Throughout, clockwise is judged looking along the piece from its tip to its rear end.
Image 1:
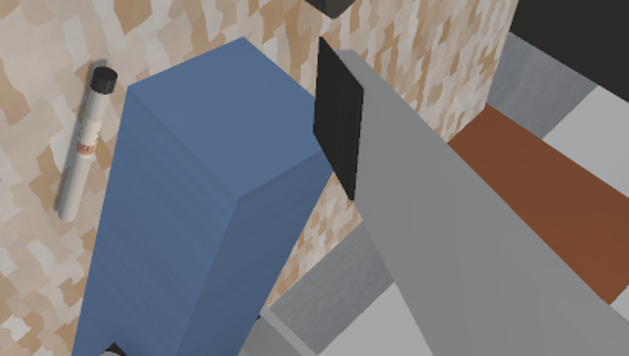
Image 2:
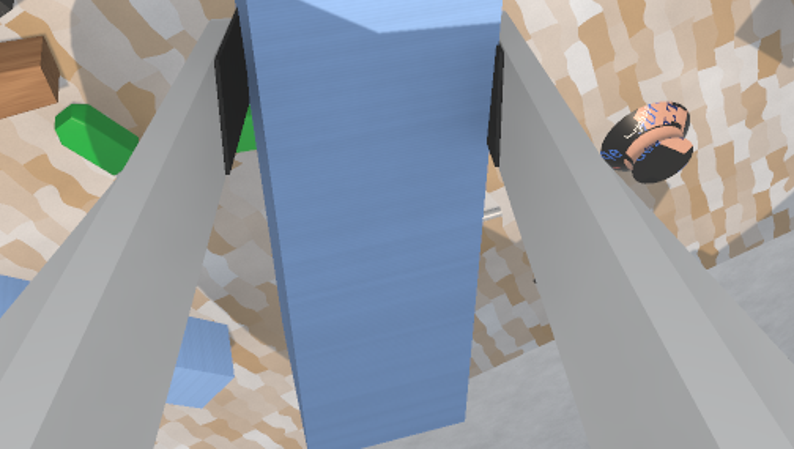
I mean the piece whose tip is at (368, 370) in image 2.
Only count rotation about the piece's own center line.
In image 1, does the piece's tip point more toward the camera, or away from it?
toward

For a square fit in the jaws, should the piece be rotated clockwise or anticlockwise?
anticlockwise

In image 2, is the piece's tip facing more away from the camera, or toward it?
away
